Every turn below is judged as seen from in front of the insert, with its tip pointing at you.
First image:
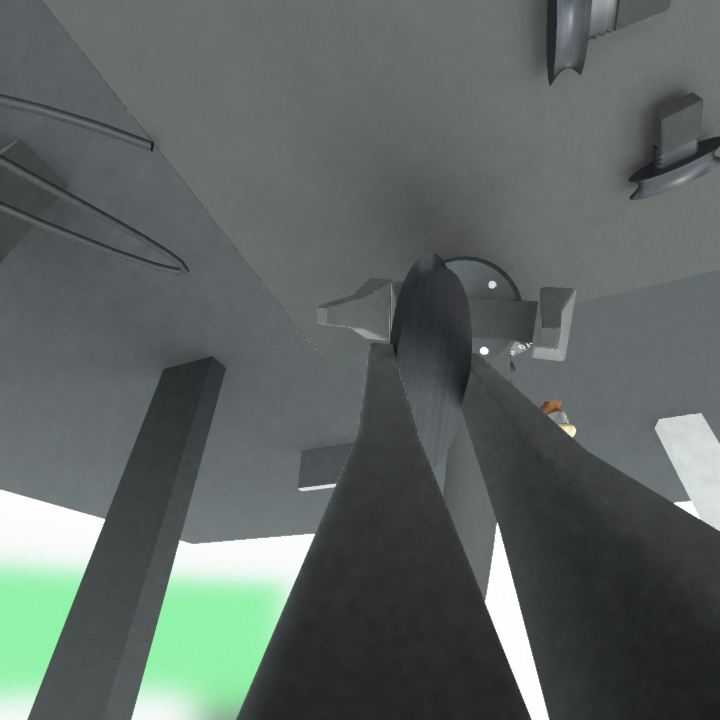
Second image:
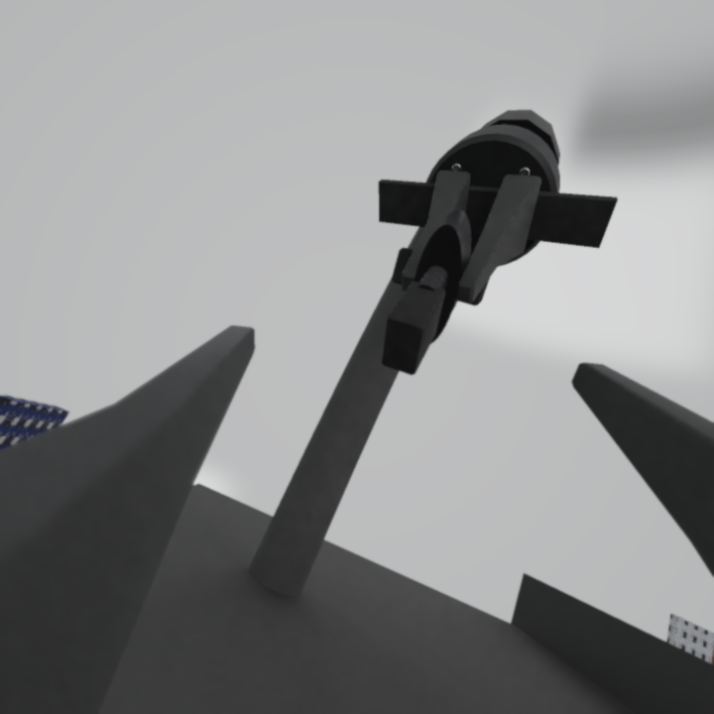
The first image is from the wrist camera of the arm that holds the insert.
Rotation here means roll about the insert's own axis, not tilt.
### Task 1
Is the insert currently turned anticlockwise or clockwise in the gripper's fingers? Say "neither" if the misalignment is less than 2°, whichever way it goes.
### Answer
clockwise

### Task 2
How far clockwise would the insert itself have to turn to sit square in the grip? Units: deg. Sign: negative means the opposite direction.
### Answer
-6.0
